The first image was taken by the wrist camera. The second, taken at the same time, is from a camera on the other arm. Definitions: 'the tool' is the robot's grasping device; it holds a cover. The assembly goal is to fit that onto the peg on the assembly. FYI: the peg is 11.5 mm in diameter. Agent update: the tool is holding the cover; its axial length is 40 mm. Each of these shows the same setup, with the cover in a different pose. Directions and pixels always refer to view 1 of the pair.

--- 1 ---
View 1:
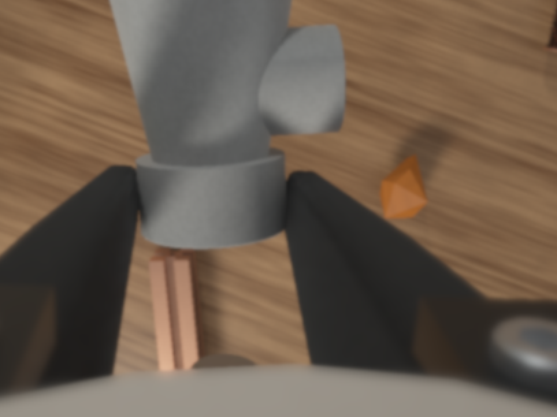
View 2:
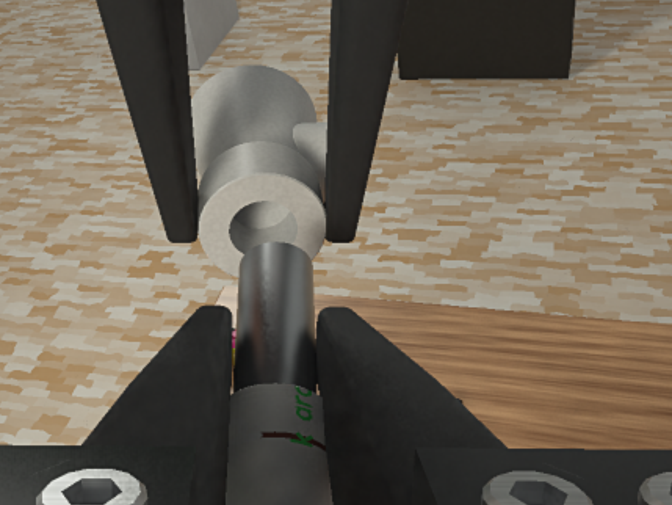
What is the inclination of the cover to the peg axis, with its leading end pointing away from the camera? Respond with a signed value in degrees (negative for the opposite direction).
-7.6
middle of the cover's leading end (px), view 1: (214, 228)

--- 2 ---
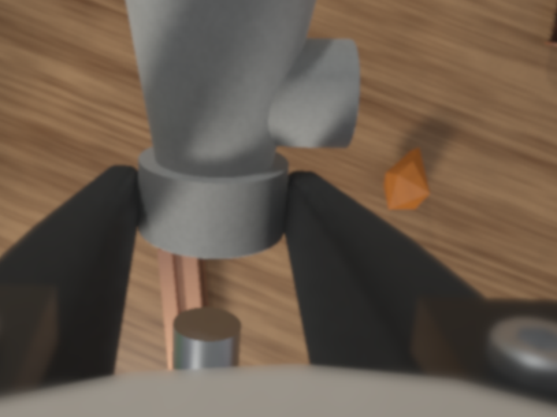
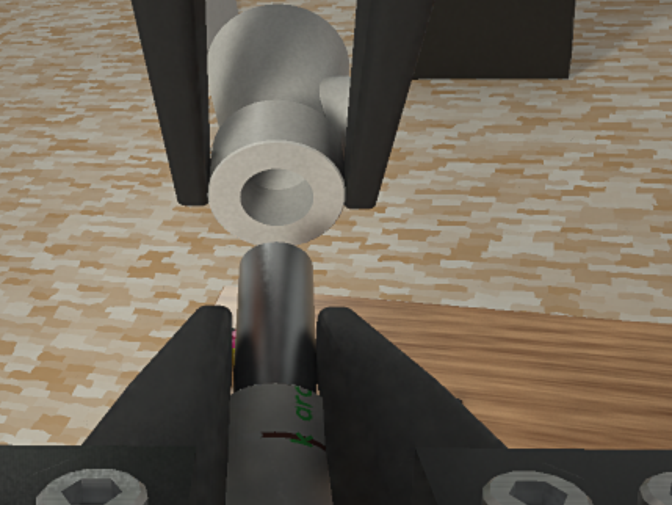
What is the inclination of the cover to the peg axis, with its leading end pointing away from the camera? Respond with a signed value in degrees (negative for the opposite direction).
0.0
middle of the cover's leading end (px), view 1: (210, 228)
